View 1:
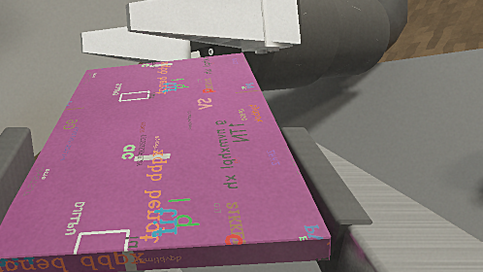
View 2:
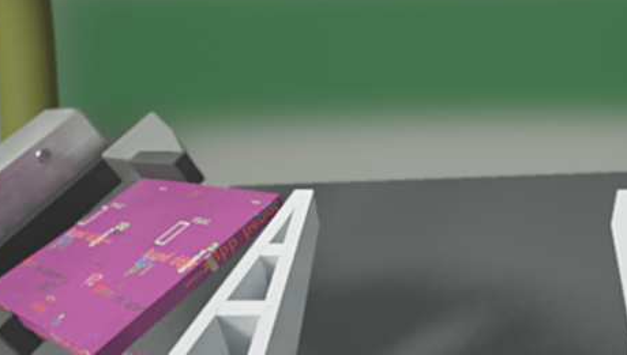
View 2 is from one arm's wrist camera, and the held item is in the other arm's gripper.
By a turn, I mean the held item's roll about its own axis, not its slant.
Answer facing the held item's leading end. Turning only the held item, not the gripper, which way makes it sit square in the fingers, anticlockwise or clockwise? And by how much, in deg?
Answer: Anticlockwise, 8°
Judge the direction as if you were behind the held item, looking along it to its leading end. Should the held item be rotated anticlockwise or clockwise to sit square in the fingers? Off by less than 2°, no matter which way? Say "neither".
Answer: Clockwise
